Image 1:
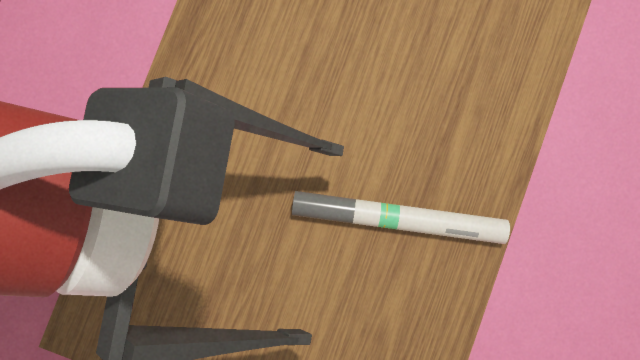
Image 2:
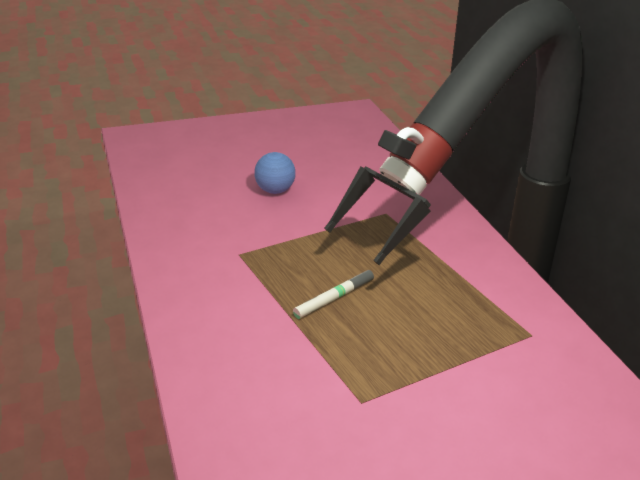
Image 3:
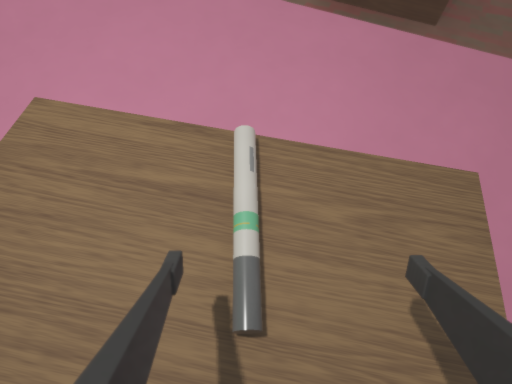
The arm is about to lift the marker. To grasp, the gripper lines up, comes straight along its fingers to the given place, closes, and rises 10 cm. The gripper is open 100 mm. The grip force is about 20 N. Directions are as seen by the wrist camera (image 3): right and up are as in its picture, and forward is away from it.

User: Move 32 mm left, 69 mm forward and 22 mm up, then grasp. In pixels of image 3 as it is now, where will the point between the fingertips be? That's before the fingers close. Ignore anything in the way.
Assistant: (234, 207)

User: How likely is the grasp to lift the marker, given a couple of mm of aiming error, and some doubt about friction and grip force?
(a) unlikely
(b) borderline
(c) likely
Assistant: c
